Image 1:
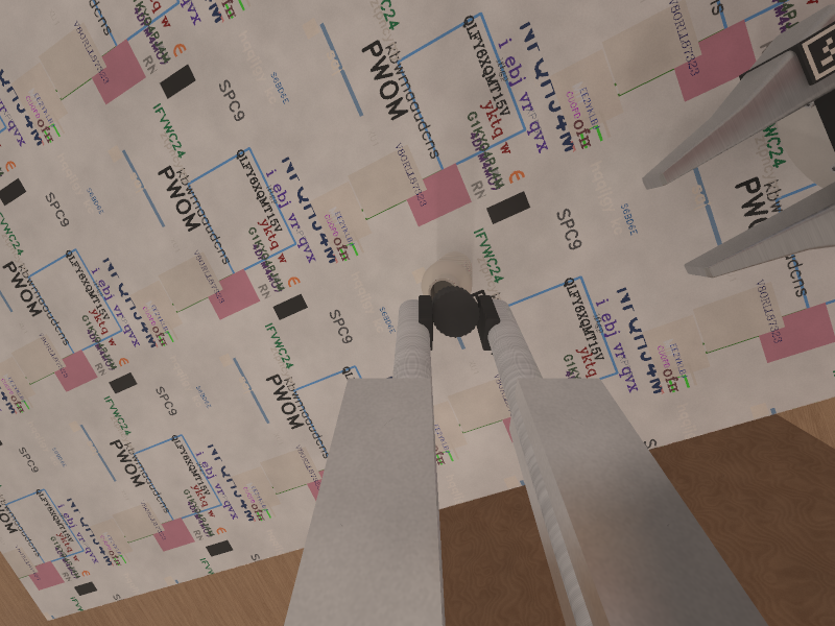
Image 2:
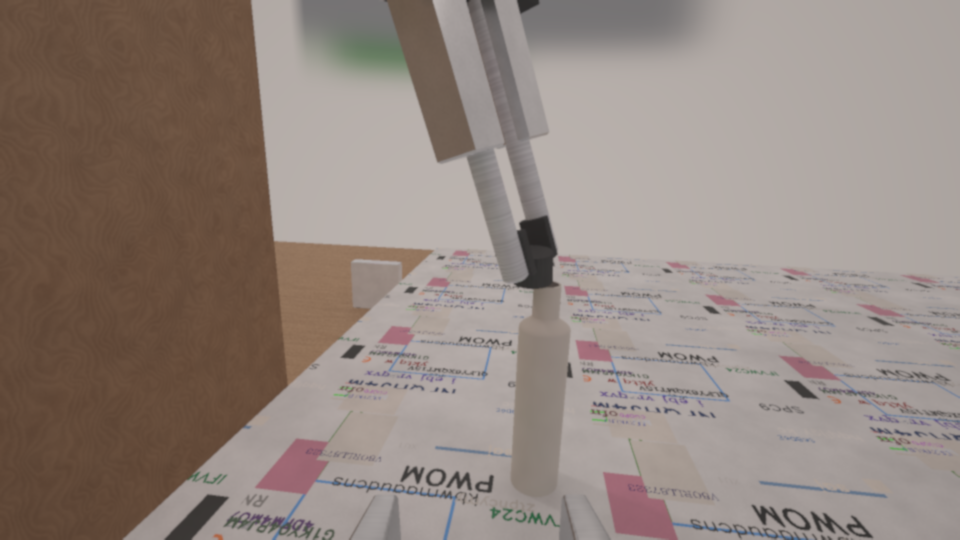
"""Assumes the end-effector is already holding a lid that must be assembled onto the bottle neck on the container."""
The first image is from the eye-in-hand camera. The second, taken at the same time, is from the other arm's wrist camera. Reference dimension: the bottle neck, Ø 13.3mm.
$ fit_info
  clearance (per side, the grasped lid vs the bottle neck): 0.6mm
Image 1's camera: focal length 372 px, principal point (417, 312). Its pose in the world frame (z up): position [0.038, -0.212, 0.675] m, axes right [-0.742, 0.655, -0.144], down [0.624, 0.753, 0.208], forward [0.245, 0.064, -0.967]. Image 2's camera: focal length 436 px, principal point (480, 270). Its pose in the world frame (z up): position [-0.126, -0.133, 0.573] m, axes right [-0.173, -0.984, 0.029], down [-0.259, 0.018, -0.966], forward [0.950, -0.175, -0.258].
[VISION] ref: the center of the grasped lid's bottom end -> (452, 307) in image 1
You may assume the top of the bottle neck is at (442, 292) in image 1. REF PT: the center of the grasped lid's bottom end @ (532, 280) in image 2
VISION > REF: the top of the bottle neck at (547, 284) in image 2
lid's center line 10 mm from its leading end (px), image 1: (454, 312)
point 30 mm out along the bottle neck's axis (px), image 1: (436, 305)
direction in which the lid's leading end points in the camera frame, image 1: [0.00, -0.21, 0.98]
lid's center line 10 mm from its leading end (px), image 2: (532, 261)
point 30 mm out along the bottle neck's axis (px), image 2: (552, 221)
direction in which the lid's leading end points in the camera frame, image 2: [0.04, 0.93, 0.38]
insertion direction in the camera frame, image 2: [-0.03, 0.97, 0.26]
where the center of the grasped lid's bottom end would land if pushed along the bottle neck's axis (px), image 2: (532, 283)
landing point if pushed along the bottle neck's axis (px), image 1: (452, 306)

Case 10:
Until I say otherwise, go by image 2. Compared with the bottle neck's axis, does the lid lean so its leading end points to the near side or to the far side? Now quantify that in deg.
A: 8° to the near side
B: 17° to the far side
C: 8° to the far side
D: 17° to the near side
C

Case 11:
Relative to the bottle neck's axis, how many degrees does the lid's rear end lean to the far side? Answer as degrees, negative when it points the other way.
-8

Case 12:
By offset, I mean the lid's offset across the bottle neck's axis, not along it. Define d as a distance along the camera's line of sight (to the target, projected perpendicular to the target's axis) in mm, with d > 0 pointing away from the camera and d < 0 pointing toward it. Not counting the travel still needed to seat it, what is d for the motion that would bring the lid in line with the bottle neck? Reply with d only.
2

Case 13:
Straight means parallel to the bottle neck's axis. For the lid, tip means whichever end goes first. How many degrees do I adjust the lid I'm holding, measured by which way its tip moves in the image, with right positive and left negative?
-3°

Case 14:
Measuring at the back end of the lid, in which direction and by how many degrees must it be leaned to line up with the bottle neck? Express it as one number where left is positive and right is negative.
-3°

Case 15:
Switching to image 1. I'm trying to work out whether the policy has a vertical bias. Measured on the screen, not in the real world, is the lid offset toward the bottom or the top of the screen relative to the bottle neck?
Bottom

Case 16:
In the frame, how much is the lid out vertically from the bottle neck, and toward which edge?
6 mm, toward the bottom edge

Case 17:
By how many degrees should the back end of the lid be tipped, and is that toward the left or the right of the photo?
8°, toward the left.

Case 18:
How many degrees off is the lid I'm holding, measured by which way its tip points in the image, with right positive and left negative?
-8°
